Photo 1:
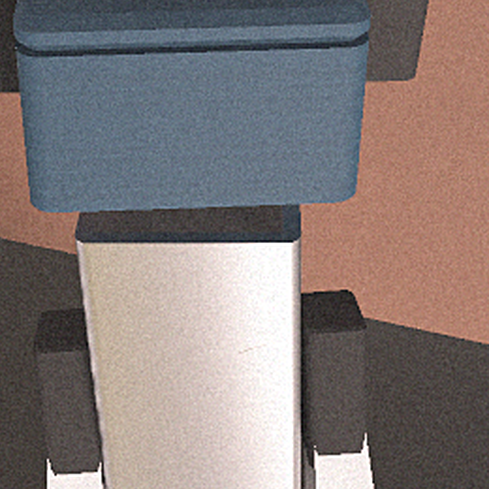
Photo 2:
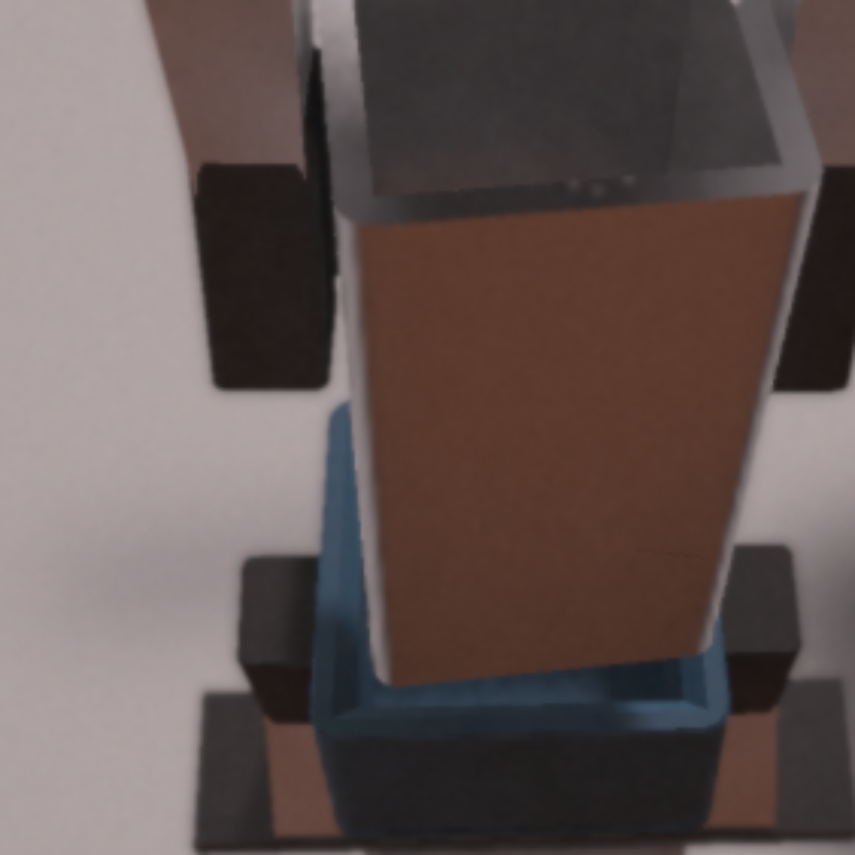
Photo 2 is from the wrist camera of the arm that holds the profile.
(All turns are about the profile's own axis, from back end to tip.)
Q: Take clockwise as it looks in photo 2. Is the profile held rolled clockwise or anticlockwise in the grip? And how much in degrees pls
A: anticlockwise, 6°

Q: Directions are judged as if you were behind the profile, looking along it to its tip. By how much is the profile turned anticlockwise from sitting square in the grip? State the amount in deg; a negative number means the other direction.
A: +6

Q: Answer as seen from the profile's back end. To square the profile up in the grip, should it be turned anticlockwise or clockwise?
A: clockwise

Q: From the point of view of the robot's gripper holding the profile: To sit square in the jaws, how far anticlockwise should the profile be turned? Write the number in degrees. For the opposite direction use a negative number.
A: -6
